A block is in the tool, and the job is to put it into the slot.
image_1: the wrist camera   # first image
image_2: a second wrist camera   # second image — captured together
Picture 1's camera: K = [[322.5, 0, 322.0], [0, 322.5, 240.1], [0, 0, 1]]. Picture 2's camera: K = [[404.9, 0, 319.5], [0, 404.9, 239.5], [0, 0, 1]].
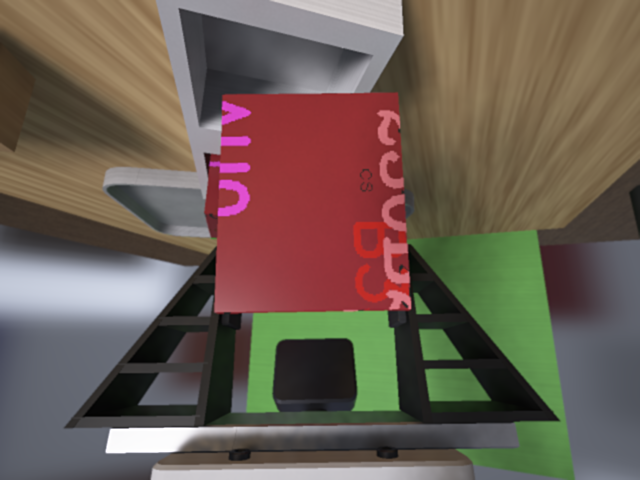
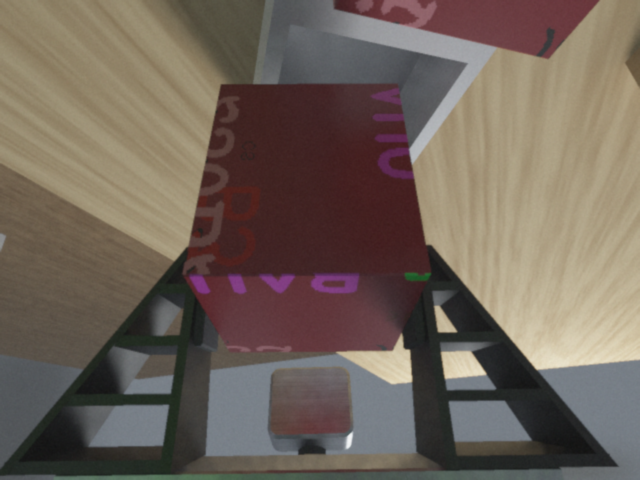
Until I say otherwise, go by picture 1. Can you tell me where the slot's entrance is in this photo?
[272, 97]
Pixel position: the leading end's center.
[312, 135]
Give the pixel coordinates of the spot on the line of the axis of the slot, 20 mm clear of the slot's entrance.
[268, 145]
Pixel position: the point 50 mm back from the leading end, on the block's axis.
[314, 275]
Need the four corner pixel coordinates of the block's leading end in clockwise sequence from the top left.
[222, 93], [397, 91], [371, 162], [256, 163]
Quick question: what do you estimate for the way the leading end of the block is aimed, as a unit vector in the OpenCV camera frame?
[-0.02, -0.99, 0.17]
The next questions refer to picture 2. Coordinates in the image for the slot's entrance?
[353, 114]
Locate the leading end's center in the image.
[310, 147]
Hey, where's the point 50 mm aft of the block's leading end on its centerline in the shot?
[309, 283]
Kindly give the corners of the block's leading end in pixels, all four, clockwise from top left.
[220, 83], [397, 82], [376, 194], [247, 195]
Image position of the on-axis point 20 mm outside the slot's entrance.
[358, 159]
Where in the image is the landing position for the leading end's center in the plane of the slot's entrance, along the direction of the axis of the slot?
[309, 114]
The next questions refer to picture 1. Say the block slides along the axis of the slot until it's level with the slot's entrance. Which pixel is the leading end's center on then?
[313, 99]
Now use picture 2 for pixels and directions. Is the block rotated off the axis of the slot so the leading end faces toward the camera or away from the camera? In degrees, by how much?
away, 5 degrees
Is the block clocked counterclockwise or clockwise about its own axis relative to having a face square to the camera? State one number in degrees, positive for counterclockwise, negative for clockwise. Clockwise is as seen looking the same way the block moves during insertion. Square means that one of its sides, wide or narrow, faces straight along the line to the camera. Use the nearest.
1
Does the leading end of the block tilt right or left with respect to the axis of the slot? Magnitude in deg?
right, 2 degrees
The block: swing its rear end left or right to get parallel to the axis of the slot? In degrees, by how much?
right, 2 degrees
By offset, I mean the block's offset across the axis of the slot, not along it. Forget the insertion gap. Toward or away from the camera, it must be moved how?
Away from the camera
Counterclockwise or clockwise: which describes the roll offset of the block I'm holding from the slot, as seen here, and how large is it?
Counterclockwise, 15°.
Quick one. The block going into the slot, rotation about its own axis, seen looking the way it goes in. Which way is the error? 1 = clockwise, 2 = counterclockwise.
2
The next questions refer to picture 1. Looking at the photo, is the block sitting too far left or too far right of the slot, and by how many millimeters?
Too far right, 15.3 mm
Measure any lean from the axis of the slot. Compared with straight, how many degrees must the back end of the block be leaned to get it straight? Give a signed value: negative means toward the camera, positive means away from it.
-5°
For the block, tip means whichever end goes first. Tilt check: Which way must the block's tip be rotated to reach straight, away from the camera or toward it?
The tip must be rotated 5° away from the camera.
